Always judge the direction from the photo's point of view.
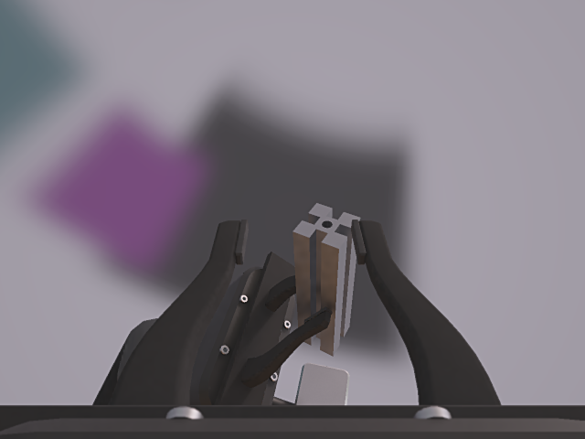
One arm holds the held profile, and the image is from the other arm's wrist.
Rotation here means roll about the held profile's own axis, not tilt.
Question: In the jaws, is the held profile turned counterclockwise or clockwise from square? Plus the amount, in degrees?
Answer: 18° clockwise
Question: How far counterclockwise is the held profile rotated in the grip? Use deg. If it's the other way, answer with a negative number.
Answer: -18
